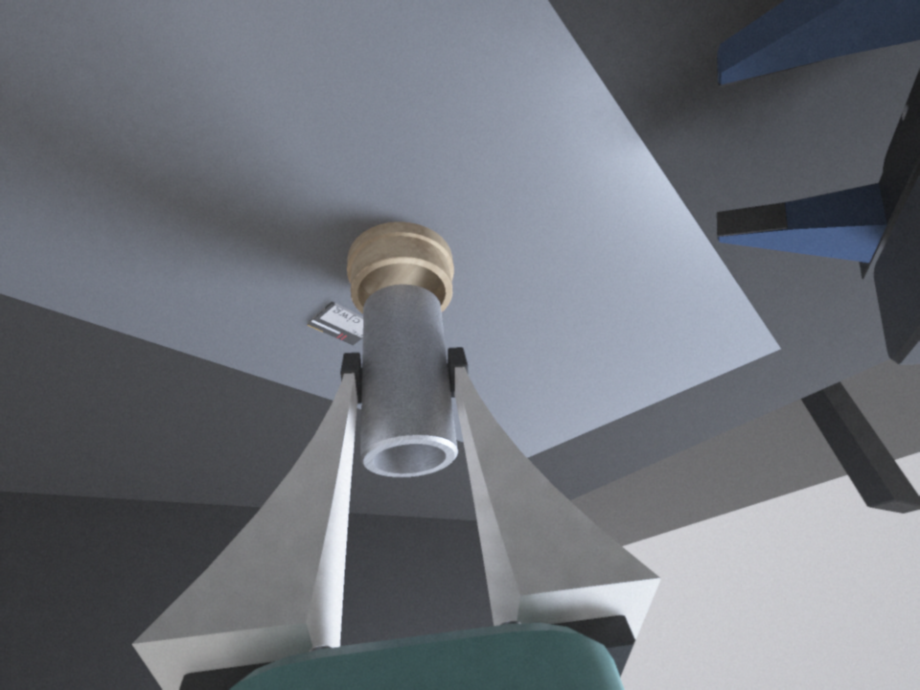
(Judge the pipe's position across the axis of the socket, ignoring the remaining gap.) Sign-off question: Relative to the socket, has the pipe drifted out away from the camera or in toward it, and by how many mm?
Out away from the camera, 4 mm

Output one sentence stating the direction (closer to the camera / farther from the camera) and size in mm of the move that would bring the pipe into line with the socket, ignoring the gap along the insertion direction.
Move it 4 mm closer to the camera.
